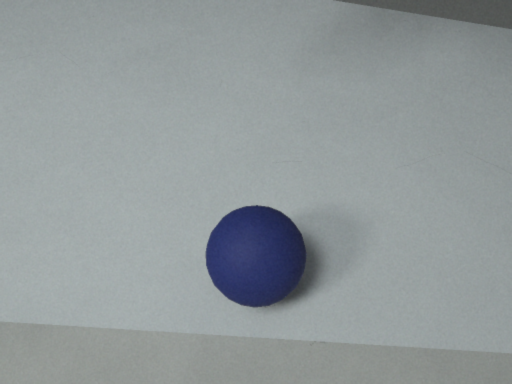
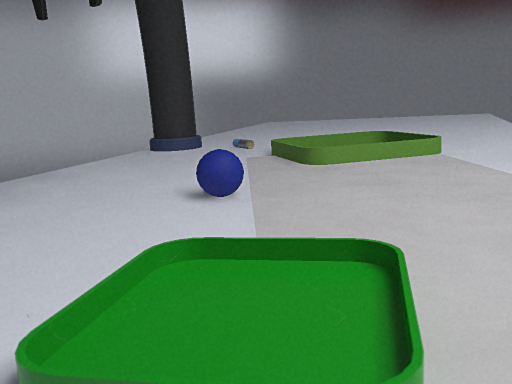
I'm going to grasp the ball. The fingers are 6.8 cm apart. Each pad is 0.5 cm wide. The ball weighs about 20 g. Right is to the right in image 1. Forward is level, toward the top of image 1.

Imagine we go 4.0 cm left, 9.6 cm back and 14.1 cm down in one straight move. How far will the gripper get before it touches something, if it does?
All the way
